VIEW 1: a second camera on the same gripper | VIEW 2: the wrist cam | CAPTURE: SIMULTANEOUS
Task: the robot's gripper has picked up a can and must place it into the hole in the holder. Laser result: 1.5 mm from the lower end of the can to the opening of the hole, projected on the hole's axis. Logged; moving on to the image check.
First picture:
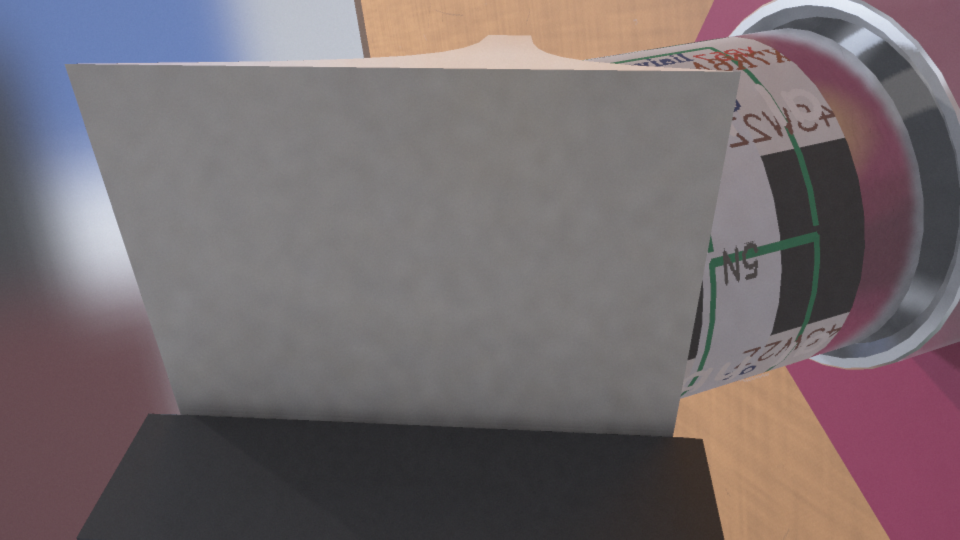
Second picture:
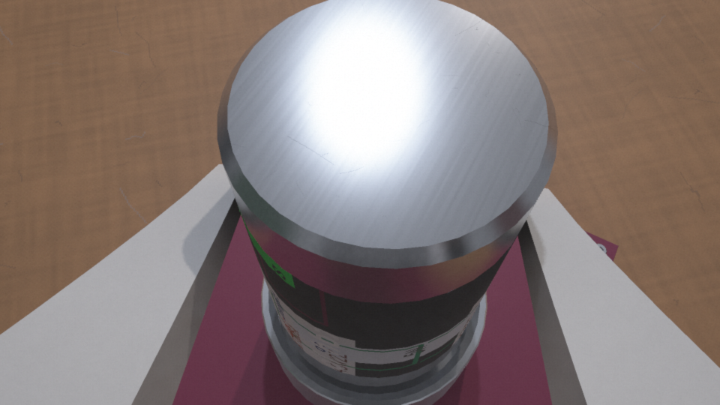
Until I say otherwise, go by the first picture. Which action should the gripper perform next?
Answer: It's lined up and straight, so guide it straight in.

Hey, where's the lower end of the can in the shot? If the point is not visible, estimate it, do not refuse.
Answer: (795, 191)

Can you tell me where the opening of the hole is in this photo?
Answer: (802, 188)

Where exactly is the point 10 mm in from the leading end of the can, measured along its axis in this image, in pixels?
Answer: (745, 203)

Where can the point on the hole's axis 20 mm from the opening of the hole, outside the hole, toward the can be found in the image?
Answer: (702, 211)

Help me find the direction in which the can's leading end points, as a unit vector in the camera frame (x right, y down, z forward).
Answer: [0.93, -0.22, 0.29]

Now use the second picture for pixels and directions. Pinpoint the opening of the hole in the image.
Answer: (374, 290)

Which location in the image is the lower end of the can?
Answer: (373, 288)

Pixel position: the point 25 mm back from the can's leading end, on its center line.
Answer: (375, 251)

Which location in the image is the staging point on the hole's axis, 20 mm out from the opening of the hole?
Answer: (376, 262)

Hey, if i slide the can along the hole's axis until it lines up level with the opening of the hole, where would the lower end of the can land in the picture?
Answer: (372, 290)

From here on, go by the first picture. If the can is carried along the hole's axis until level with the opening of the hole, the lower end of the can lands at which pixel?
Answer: (802, 189)
